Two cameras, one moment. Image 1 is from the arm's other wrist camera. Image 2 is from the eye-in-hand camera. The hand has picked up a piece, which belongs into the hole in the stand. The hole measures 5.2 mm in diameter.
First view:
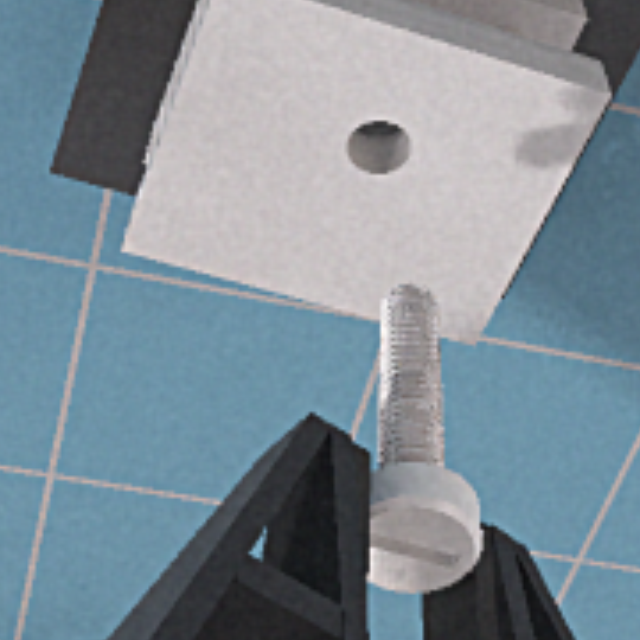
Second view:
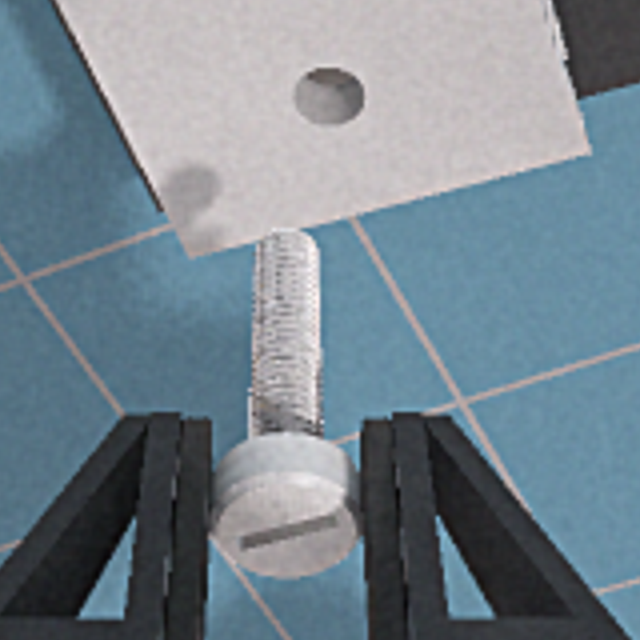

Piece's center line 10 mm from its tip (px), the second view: [286, 379]
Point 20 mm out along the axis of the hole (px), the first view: [382, 332]
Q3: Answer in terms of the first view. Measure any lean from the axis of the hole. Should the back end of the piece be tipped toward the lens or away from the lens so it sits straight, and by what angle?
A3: Away from the lens, 1.5°
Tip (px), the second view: [286, 251]
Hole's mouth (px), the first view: [379, 147]
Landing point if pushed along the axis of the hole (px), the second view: [294, 96]
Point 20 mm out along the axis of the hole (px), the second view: [326, 302]
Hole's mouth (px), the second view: [329, 97]
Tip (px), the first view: [409, 304]
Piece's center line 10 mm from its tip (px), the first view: [410, 416]
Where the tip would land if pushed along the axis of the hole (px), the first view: [403, 164]
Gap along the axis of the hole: 1.6 cm
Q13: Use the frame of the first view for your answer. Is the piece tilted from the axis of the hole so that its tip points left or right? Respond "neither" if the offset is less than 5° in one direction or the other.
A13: neither
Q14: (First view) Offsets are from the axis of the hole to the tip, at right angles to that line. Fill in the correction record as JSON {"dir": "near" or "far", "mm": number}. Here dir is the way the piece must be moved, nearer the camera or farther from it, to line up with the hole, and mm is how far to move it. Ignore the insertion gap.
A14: {"dir": "near", "mm": 2}
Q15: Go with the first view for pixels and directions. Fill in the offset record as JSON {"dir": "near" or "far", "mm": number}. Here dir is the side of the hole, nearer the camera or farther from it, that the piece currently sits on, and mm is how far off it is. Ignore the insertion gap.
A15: {"dir": "far", "mm": 2}
